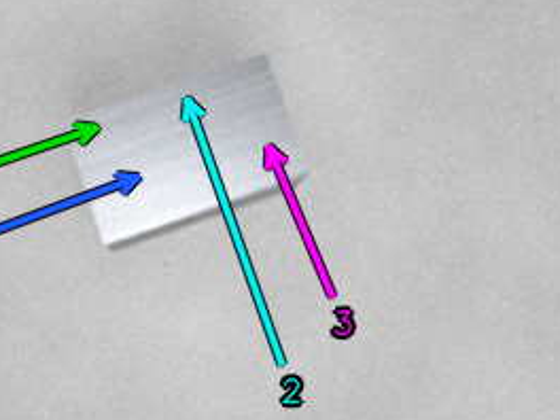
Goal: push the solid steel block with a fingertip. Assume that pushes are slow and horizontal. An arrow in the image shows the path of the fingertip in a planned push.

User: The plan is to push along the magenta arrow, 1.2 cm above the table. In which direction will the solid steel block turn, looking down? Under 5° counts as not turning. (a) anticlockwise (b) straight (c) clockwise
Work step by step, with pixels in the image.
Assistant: The push goes from (331, 295) to (269, 148).
In the image, it goes mostly up.
The center of mass is at (185, 157).
The push's line passes right of the center of mass.
Pushing up, right of the center of mass, turns it counterclockwise.
Answer: a
